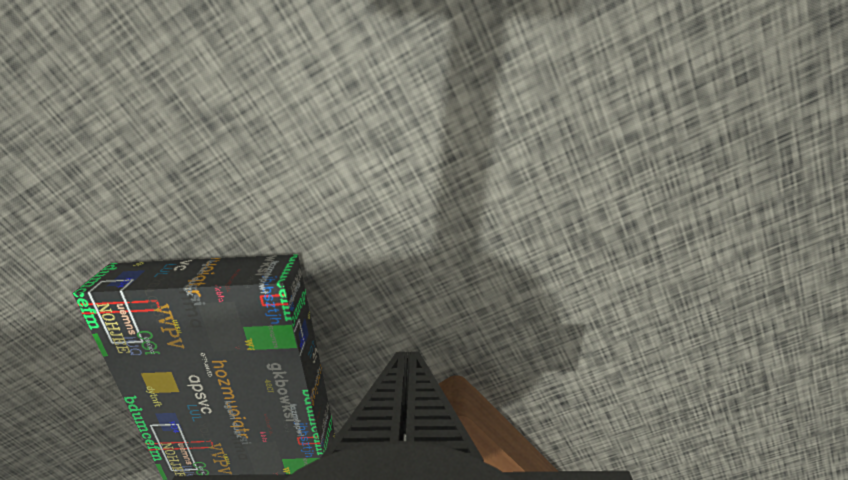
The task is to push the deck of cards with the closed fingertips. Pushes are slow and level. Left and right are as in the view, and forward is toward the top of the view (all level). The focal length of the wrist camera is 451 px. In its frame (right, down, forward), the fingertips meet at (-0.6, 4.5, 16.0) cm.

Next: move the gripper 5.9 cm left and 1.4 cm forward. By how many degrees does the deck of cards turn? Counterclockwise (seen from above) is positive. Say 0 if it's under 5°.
19

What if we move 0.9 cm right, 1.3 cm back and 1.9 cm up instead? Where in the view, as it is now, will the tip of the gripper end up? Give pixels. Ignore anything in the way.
(435, 437)

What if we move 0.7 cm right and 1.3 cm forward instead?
(427, 337)
